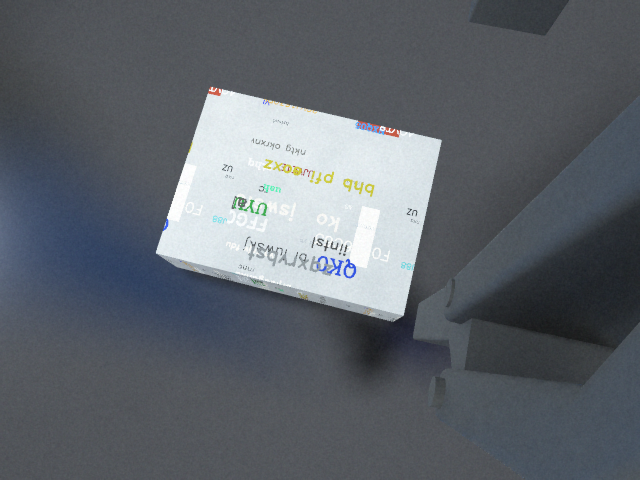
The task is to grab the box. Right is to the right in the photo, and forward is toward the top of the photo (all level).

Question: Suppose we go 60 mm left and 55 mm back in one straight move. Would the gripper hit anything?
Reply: No
